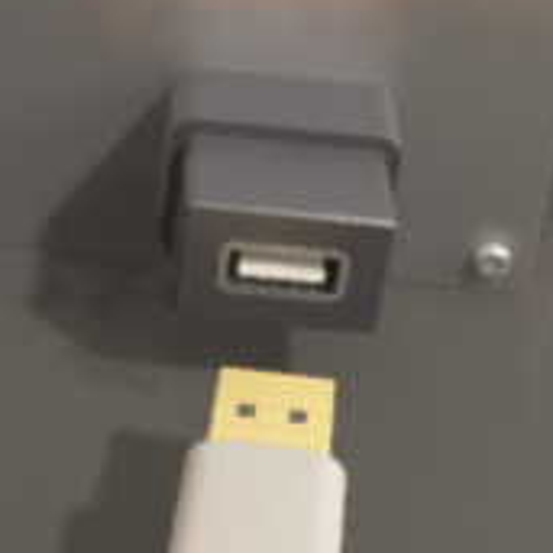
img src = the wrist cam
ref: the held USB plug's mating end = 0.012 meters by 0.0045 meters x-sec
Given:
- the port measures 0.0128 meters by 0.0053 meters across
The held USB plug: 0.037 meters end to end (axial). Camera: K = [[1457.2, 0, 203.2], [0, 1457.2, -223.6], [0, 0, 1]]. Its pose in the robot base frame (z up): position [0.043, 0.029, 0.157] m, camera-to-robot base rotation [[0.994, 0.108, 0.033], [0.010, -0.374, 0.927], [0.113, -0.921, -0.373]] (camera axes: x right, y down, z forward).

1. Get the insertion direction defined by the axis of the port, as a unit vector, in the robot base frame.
[0.00, 1.00, 0.00]

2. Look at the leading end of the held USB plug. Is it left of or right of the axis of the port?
Left

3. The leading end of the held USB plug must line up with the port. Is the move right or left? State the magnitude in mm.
Right, 1 mm

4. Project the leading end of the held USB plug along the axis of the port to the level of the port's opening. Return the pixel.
(272, 302)

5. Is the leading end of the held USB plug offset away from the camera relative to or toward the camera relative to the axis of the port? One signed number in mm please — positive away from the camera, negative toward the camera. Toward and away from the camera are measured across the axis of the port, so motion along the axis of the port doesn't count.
4

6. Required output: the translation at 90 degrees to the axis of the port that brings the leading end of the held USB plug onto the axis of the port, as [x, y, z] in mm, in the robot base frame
[0.6, 0.0, 4.5]

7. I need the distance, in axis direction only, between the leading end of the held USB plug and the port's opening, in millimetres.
13 mm

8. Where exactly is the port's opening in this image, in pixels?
(282, 271)

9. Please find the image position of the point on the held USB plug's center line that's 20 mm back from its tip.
(255, 548)

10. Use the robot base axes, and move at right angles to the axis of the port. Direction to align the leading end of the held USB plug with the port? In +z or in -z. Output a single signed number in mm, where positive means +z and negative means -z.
5

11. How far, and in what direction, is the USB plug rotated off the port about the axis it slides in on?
5.7 degrees counterclockwise

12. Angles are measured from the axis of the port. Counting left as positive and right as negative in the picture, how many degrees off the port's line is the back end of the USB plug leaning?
7.6°

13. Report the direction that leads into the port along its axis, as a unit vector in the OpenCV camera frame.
[0.01, -0.37, 0.93]

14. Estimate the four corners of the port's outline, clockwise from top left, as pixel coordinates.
(229, 247), (342, 258), (335, 295), (223, 284)

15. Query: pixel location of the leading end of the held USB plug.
(276, 388)

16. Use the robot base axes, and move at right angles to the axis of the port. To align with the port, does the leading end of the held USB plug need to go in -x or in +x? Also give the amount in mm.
+x, 1 mm

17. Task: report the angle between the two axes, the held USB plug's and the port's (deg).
7.7 deg
